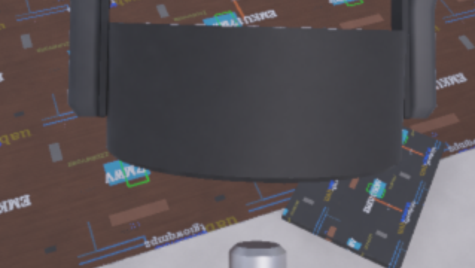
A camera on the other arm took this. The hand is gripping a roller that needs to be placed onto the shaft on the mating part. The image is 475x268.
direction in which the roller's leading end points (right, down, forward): [-0.03, 1.00, 0.02]
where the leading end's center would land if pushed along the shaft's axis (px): (253, 245)
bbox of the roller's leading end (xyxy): [106, 130, 400, 184]
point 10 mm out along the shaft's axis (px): (257, 182)

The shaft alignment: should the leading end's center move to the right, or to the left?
right

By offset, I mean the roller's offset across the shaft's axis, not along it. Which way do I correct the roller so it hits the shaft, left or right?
right
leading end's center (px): (252, 152)

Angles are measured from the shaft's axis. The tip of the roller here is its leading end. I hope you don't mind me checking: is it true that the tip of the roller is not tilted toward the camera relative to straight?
Yes

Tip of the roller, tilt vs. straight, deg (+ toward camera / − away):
-7°
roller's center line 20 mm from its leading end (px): (256, 30)

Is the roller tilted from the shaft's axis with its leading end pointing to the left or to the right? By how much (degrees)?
left, 2°
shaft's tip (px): (257, 244)
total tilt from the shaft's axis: 7°
